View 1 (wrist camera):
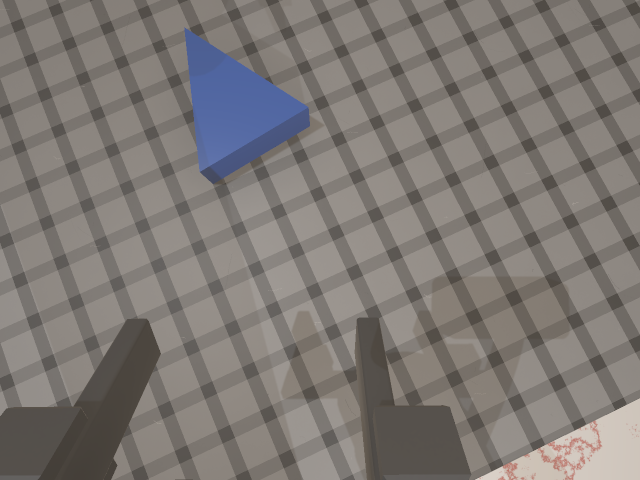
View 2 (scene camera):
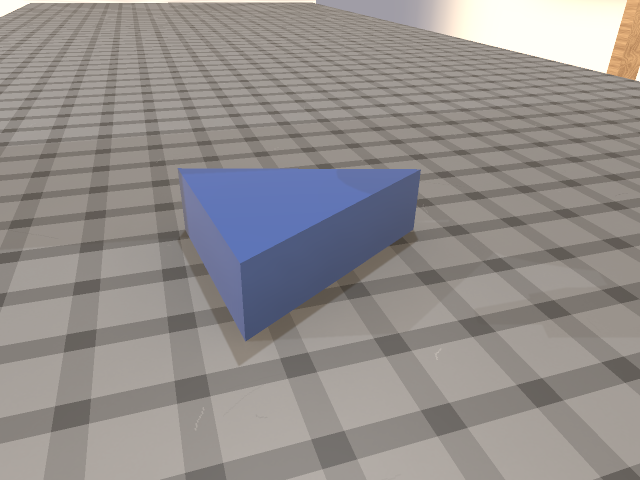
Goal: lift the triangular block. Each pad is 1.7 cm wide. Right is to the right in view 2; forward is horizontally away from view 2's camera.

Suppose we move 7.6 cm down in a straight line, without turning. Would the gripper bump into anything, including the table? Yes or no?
No
